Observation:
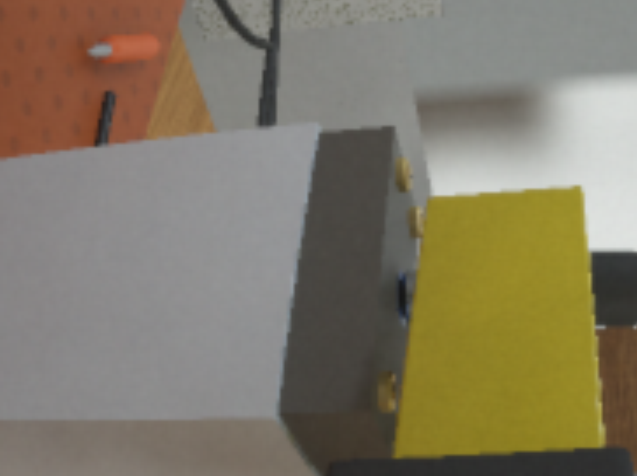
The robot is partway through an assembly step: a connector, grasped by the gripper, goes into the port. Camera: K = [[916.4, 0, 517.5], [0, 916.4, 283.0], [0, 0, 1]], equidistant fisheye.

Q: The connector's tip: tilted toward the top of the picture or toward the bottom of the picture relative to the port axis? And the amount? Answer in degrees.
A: Up, 3.2°

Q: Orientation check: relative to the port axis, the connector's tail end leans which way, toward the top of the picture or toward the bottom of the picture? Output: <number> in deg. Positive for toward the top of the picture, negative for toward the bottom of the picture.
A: -3.2

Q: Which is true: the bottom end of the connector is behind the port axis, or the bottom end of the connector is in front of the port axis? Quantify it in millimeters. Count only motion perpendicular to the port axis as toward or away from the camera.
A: Can't tell exactly from this view: probably between 6.0 mm in front and 7.0 mm behind. I'd look again from closer, or from another side.

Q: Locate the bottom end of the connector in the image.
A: x=403, y=288

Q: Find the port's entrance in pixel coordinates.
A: x=402, y=298

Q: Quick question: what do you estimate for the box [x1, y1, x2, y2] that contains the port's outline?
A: [398, 278, 405, 319]

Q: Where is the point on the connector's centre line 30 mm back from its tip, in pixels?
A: x=600, y=288

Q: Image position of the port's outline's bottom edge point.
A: x=403, y=319

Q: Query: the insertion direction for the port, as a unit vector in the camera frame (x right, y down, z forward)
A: [-1.00, 0.06, 0.06]

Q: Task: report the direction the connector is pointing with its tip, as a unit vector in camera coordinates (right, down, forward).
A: [-1.00, 0.00, 0.01]

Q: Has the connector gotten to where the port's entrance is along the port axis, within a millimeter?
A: Yes

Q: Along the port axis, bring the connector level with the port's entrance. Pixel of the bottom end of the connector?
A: x=401, y=288

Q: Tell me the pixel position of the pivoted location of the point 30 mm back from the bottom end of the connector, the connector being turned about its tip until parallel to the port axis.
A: x=600, y=277
